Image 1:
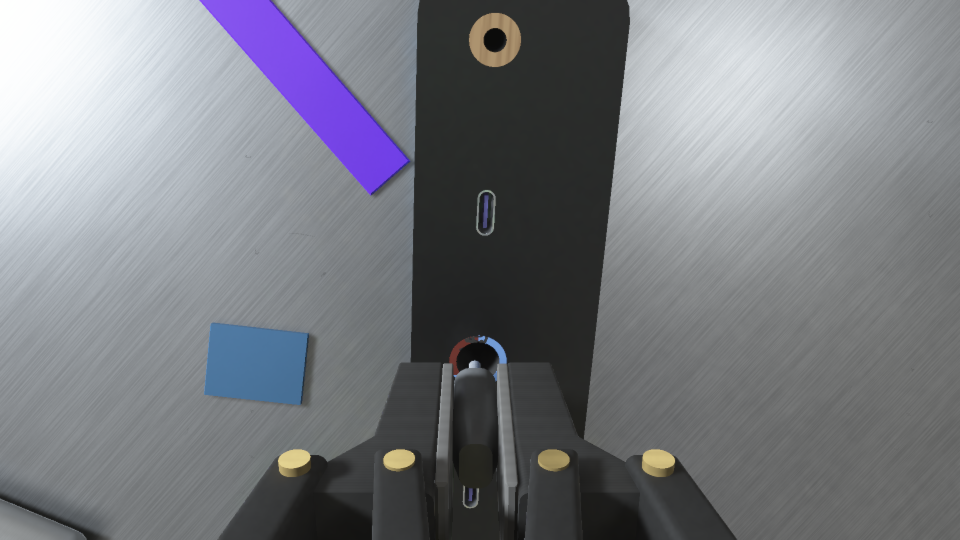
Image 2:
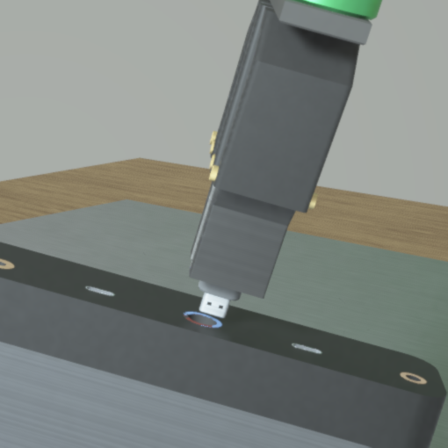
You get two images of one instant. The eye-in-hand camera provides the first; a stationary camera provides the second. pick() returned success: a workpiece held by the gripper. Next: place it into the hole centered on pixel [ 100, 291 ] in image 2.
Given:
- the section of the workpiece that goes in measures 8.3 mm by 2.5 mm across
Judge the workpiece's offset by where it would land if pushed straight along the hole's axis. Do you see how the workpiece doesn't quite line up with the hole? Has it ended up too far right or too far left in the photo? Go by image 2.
It's ended up too far right.
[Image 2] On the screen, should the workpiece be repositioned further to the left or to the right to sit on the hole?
It should be repositioned further to the left.
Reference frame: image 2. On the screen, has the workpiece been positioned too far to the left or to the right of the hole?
It has been positioned too far to the right.
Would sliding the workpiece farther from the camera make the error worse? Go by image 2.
No
